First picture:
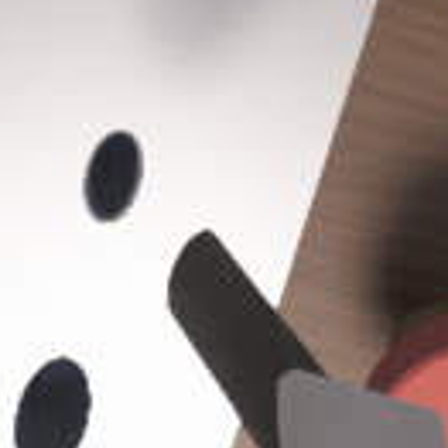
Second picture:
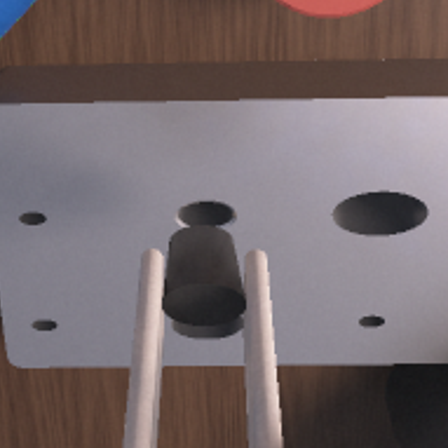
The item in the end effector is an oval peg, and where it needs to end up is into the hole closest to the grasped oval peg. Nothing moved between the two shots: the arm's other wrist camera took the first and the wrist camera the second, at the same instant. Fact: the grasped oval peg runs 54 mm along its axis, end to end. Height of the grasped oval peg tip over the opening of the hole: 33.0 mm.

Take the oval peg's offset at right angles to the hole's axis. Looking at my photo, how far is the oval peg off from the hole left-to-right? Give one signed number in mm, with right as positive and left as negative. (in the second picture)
-1.0 mm
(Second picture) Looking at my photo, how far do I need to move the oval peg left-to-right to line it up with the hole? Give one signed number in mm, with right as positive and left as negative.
+1.0 mm
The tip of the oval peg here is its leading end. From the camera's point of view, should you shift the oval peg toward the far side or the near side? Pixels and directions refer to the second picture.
The far side
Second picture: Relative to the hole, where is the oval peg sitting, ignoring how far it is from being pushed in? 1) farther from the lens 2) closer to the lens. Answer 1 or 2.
2
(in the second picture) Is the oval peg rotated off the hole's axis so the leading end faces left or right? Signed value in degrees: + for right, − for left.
-0.6
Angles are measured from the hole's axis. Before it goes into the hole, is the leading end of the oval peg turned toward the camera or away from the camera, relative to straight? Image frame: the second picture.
away
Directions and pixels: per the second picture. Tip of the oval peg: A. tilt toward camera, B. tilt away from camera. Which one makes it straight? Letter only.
A
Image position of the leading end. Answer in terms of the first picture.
(193, 275)
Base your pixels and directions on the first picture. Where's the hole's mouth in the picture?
(113, 177)
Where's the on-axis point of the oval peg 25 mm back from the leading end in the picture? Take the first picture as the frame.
(263, 373)
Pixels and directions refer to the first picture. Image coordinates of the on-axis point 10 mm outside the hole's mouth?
(112, 200)
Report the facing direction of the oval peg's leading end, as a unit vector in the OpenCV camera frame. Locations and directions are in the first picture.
[-0.38, -0.54, 0.75]
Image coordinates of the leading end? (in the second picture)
(201, 241)
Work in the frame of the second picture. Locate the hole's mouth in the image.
(205, 216)
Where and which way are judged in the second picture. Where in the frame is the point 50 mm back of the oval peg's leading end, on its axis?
(203, 298)
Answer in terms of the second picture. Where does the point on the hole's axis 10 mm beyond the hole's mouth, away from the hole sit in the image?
(205, 235)
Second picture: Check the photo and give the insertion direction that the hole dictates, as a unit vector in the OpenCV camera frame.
[0.01, -0.48, 0.88]
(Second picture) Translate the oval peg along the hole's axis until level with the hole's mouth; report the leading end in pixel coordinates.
(201, 176)
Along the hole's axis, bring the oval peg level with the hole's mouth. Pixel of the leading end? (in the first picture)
(184, 190)
